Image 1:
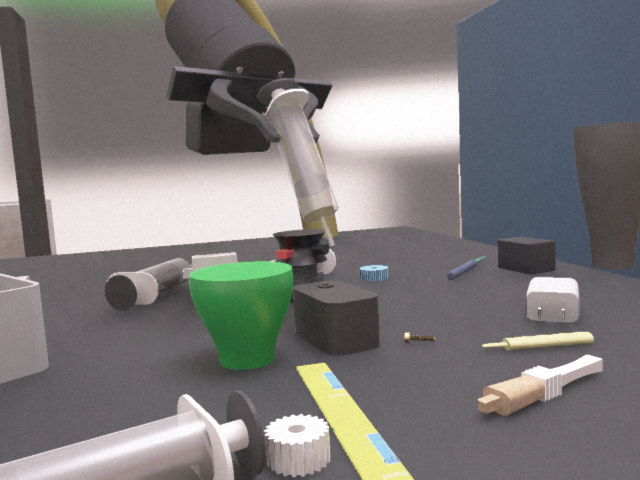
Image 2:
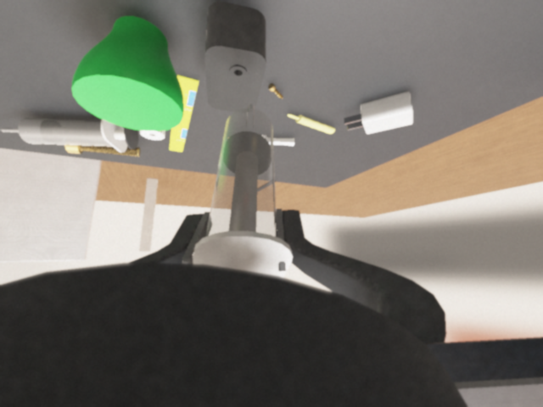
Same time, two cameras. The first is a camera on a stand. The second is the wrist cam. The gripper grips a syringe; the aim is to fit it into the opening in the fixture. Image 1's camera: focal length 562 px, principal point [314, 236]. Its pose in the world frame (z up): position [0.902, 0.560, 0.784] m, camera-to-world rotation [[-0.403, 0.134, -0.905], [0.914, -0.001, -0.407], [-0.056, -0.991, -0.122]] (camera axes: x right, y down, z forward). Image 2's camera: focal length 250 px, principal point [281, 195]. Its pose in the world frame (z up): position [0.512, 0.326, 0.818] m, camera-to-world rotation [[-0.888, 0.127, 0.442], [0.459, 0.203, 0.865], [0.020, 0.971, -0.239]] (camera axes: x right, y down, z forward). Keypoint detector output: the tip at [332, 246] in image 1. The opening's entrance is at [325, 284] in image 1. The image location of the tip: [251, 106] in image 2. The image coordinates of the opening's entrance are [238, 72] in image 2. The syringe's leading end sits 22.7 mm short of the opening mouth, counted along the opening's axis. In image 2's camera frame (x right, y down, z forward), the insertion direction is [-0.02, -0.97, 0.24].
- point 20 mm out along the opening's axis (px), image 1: [323, 252]
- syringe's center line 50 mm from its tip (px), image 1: [307, 175]
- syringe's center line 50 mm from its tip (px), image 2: [247, 166]
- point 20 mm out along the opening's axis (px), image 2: [237, 103]
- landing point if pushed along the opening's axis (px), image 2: [251, 72]
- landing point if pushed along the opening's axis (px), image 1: [334, 282]
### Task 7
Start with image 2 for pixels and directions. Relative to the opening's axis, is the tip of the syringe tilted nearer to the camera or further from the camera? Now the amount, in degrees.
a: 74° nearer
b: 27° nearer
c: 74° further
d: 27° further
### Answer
d
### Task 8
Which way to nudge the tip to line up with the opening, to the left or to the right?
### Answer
left
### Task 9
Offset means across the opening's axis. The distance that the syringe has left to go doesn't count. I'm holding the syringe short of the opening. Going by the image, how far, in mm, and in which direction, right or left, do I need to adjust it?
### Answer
7.6 mm, left
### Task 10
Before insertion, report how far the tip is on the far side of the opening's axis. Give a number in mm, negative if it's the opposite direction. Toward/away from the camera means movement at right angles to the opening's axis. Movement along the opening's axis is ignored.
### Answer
-1.7
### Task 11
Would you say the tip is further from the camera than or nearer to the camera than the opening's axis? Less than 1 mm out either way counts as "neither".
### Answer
nearer
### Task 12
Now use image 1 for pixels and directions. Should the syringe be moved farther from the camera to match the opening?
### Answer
No
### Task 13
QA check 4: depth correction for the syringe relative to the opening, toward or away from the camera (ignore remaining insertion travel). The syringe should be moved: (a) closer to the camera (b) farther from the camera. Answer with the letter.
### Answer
a
